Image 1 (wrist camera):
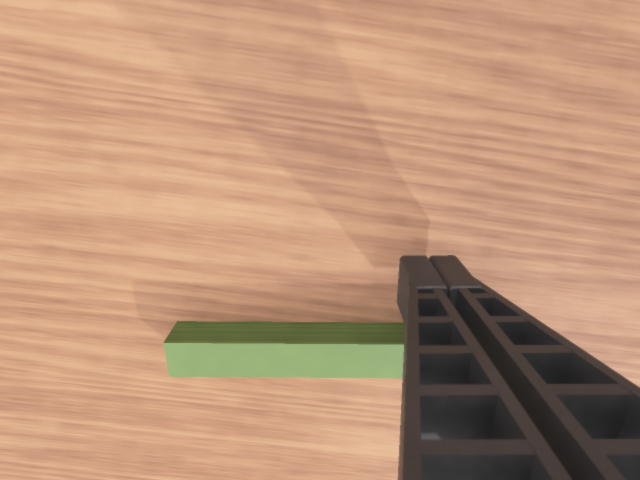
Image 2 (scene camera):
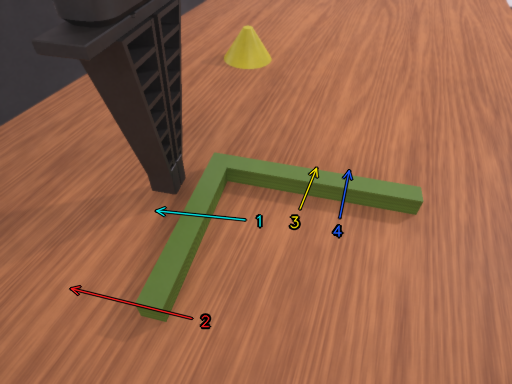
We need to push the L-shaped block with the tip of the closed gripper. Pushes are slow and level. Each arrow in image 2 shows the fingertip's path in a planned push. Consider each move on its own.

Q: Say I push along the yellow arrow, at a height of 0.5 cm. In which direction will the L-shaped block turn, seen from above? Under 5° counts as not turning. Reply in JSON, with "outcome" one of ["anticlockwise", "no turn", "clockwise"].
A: {"outcome": "anticlockwise"}

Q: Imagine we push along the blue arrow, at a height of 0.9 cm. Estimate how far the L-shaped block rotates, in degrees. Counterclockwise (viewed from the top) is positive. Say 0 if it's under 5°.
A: 18
